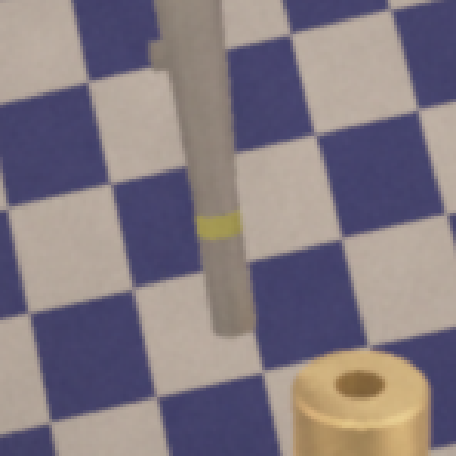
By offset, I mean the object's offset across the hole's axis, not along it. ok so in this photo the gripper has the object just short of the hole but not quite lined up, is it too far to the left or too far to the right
too far to the left

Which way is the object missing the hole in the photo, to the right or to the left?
It's missing it to the left.

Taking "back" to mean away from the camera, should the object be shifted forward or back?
forward

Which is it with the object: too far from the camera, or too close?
Too far from the camera, 3.1 mm.

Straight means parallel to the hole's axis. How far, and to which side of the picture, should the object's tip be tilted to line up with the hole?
5° to the left

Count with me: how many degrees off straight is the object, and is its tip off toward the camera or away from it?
9 degrees, toward the camera.
